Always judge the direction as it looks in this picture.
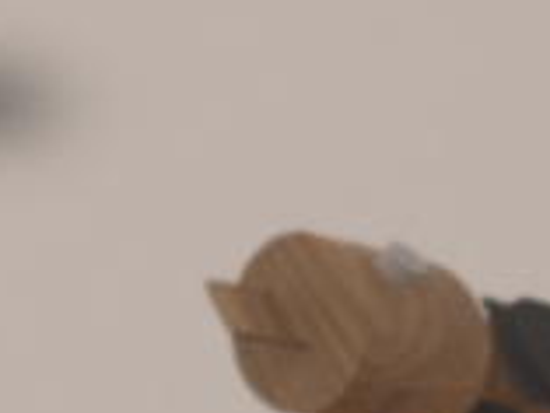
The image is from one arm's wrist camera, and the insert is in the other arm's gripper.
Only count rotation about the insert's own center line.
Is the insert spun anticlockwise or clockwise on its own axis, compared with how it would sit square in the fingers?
anticlockwise
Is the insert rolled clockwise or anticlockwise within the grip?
anticlockwise
